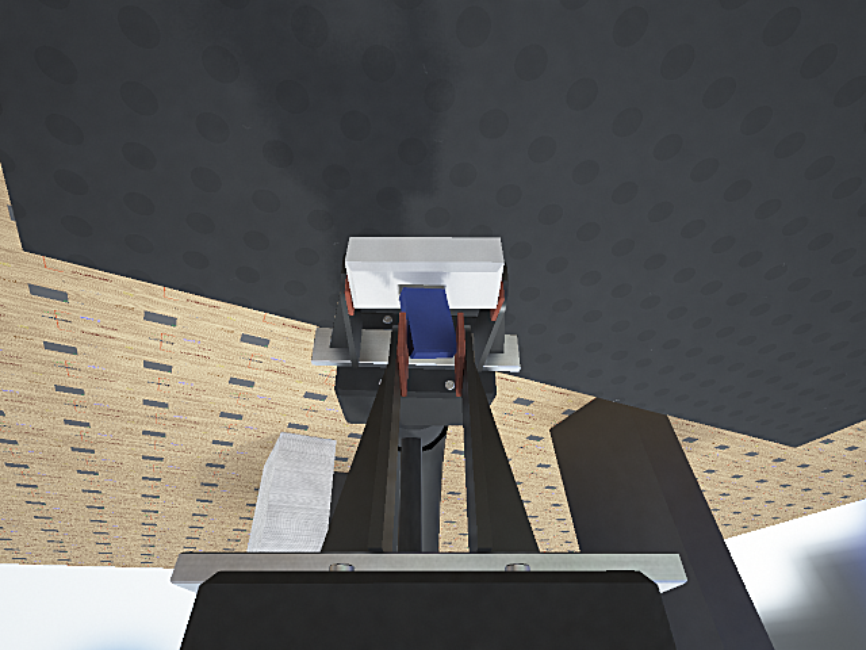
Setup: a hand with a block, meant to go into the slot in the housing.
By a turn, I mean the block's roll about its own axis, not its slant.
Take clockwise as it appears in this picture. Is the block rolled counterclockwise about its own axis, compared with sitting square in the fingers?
no
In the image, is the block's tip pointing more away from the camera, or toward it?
away
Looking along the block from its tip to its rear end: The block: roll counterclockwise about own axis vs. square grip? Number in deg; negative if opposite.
18
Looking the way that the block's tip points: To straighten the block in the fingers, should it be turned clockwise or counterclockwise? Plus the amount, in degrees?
counterclockwise, 18°
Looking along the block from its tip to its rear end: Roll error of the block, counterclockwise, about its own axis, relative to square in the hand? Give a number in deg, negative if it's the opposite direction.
18
